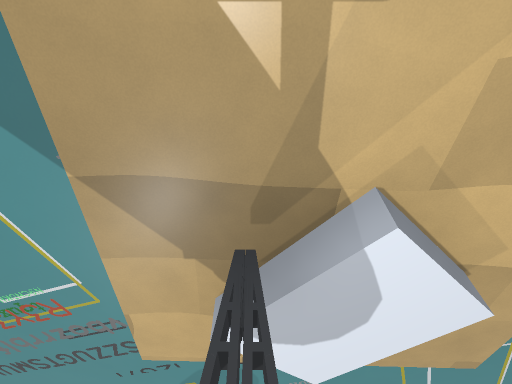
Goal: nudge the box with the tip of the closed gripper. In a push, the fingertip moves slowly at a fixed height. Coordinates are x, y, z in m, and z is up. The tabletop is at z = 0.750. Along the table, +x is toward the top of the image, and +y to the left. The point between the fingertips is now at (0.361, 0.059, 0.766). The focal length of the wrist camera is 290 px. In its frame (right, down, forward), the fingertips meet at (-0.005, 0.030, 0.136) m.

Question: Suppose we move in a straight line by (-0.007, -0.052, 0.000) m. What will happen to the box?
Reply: It slides, and turns clockwise by about 25° (seen from above).

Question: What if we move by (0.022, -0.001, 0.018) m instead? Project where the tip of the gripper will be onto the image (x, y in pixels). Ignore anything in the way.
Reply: (244, 255)

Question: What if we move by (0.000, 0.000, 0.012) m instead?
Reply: (244, 277)
